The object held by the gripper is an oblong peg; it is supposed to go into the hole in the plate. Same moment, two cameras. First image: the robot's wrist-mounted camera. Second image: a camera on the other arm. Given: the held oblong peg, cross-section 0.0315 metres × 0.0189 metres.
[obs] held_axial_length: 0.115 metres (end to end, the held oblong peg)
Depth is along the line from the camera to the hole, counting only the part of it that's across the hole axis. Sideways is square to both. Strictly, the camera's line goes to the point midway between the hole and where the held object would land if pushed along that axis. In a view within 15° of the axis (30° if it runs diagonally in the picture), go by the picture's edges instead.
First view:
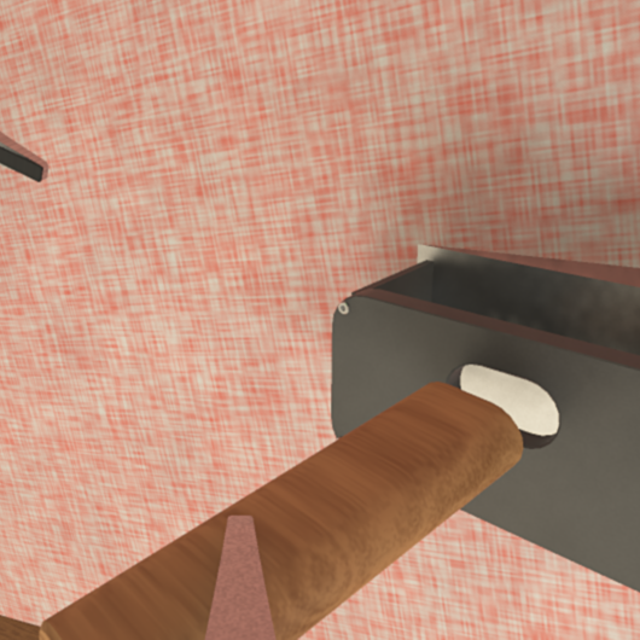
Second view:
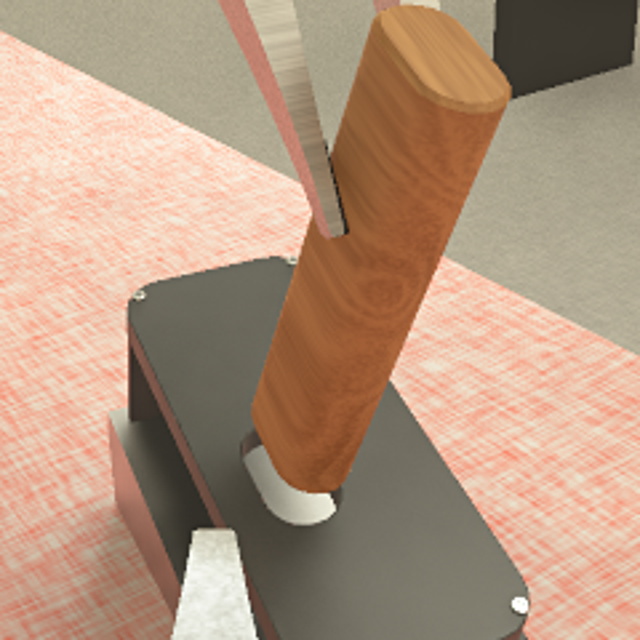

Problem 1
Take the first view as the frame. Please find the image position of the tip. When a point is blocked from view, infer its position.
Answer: (470, 421)

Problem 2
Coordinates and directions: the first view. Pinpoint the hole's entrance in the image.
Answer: (499, 405)

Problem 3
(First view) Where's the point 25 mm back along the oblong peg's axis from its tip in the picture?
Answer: (409, 464)

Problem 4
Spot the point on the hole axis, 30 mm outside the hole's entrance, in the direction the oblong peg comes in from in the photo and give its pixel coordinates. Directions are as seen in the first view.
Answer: (442, 450)

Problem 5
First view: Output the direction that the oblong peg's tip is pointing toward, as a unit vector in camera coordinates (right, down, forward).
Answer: [0.77, -0.31, 0.56]

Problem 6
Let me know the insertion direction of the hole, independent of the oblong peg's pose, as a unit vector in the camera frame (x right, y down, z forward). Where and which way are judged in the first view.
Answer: [0.70, -0.25, 0.66]

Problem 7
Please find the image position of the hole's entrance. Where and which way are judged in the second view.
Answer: (290, 470)

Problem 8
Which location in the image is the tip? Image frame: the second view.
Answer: (298, 441)

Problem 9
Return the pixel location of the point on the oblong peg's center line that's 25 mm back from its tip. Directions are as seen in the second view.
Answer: (322, 375)

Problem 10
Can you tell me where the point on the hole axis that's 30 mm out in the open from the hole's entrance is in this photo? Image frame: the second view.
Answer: (302, 387)

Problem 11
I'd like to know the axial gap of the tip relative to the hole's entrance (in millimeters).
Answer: 13

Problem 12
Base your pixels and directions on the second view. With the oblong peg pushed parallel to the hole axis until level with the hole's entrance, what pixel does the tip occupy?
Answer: (293, 475)

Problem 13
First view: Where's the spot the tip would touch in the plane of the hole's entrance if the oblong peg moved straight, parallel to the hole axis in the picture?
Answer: (493, 403)

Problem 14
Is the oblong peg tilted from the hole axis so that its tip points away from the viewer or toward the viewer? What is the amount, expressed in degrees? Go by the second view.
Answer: 3° away

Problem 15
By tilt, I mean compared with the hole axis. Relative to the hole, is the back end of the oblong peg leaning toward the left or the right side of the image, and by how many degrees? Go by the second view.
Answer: Toward the right side, 8 degrees

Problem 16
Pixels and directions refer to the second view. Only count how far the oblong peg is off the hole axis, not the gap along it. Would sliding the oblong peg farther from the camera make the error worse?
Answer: No

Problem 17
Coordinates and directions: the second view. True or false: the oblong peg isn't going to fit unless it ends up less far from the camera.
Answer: False
